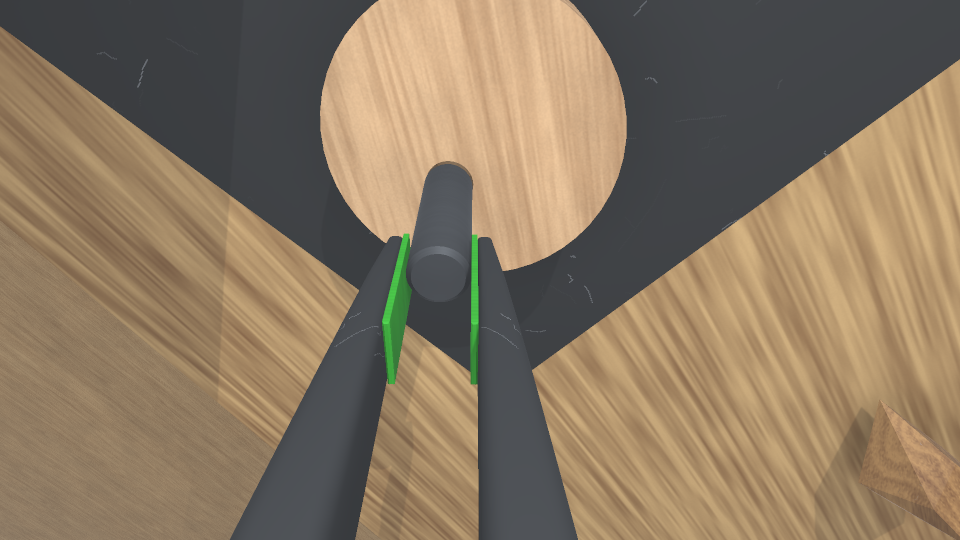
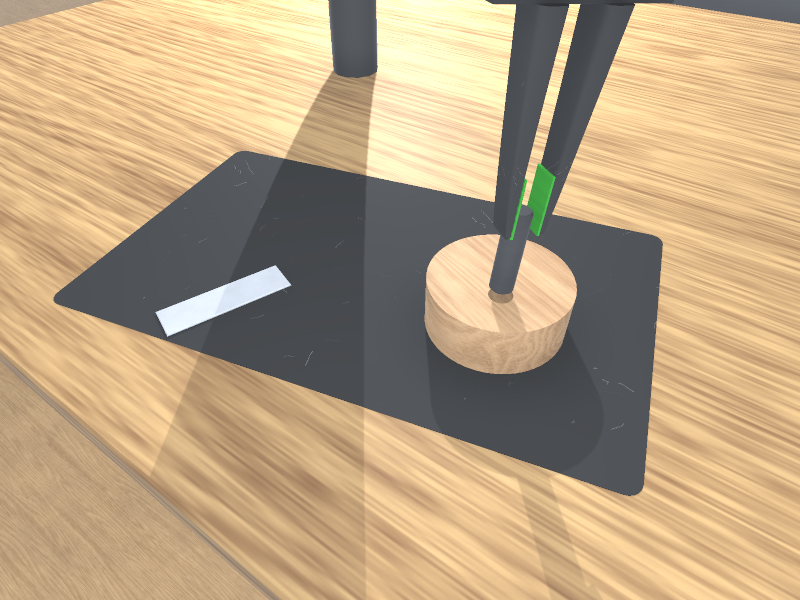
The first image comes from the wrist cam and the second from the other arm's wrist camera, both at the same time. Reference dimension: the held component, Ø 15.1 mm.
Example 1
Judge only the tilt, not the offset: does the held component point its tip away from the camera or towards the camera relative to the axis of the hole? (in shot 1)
away
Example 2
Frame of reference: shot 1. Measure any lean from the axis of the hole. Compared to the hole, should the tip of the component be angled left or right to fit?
Right.
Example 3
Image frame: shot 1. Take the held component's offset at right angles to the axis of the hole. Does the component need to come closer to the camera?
No.
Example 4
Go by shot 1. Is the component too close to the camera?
Yes.
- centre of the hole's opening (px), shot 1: (449, 183)
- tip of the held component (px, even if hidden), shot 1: (448, 185)
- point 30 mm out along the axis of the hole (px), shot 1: (435, 226)
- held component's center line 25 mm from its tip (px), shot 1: (444, 220)
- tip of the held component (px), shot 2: (500, 287)
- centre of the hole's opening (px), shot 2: (500, 294)
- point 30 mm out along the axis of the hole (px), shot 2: (507, 256)
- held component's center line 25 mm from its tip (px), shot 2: (509, 254)
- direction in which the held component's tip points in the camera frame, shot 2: [-0.07, 0.76, 0.65]
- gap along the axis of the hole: 4.5 mm
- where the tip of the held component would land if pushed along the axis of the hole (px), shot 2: (500, 293)
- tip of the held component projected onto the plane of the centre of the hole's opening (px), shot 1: (450, 180)
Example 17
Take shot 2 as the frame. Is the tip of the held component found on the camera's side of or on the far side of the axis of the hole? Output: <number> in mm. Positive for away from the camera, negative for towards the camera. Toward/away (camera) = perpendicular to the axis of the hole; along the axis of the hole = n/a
1.2
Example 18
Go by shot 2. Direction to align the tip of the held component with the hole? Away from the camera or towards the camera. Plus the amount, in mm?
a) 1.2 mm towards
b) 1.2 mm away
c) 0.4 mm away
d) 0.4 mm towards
a
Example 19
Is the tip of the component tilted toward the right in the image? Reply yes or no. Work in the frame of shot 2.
no
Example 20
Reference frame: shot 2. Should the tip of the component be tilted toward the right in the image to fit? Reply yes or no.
yes
